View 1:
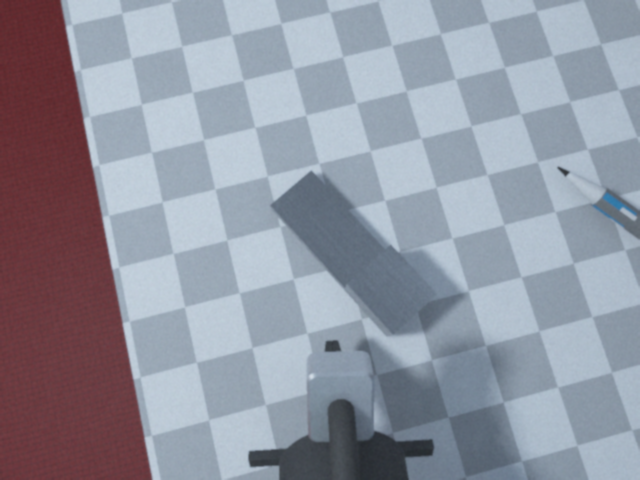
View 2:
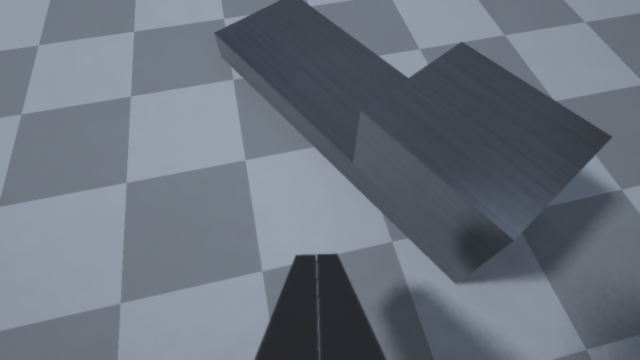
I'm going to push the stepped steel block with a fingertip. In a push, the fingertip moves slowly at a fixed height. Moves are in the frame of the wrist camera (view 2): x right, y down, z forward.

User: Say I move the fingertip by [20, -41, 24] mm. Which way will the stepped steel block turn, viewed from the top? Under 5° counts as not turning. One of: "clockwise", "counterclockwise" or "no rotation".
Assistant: no rotation

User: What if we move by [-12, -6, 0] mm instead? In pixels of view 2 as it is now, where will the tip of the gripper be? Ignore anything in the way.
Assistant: [260, 241]
